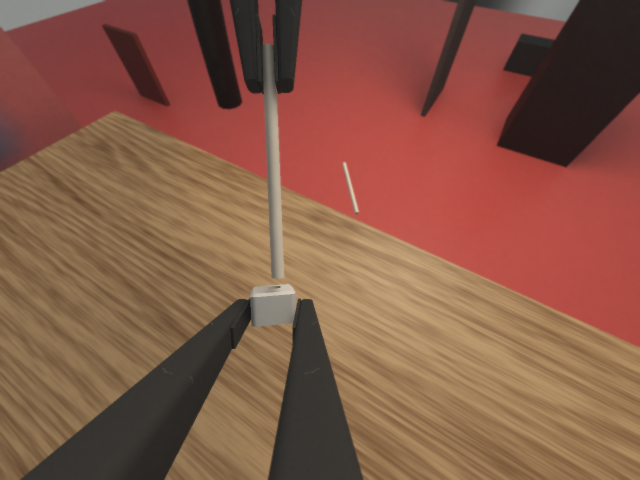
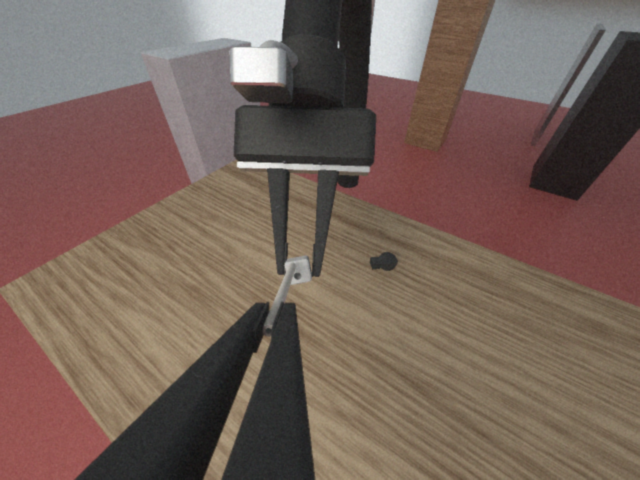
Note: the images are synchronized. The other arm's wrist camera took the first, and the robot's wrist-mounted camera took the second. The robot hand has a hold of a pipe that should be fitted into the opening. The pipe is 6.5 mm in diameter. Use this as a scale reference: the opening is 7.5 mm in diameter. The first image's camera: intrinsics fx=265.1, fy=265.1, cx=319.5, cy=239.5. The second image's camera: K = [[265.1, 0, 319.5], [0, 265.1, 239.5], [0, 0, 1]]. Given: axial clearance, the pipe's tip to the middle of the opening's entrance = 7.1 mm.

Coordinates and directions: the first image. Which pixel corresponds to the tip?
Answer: (277, 277)
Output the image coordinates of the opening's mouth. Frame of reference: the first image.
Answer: (274, 287)
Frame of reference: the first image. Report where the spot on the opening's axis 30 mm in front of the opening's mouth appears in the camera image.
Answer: (272, 233)
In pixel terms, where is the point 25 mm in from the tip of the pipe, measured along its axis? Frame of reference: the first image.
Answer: (275, 228)
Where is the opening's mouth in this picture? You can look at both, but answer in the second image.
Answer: (297, 276)
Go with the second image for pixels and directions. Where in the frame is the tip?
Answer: (292, 266)
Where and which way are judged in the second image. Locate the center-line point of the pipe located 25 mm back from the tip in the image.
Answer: (289, 274)
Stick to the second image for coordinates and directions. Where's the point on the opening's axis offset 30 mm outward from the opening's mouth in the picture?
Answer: (294, 287)
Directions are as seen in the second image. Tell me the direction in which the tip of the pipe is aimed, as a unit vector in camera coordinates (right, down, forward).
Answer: [0.00, -0.18, 0.98]
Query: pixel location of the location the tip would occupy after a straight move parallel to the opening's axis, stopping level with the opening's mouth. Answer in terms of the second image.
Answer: (293, 263)
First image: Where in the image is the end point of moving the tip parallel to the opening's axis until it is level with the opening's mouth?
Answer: (278, 291)
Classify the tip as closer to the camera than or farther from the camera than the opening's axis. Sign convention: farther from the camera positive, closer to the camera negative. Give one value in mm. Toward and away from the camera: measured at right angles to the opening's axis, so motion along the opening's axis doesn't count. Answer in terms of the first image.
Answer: -12.3
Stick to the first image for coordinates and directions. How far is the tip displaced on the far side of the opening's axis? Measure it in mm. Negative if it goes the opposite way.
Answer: -12.3
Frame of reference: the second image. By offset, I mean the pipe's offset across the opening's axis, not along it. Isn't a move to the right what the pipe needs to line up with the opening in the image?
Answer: Yes
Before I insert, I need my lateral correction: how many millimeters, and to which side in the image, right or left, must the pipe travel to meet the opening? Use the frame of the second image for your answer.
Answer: 7.1 mm, right
